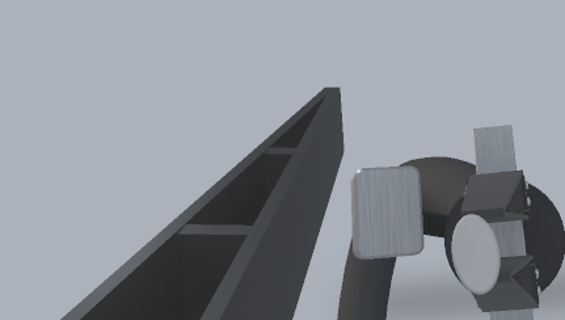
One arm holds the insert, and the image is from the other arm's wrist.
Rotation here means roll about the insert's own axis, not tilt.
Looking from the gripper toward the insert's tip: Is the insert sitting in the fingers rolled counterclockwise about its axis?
no

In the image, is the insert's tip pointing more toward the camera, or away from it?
toward
